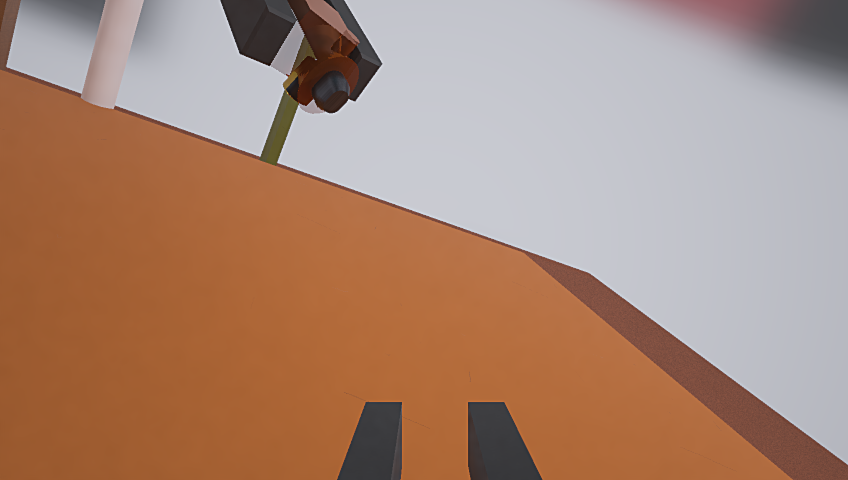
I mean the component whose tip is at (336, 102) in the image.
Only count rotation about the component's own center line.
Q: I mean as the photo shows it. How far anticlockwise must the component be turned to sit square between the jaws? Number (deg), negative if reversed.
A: 10
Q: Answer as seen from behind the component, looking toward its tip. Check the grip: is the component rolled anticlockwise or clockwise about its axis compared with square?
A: Anticlockwise
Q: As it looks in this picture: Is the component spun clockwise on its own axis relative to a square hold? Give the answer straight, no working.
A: Yes
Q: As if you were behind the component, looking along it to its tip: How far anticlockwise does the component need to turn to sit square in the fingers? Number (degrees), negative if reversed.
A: -10
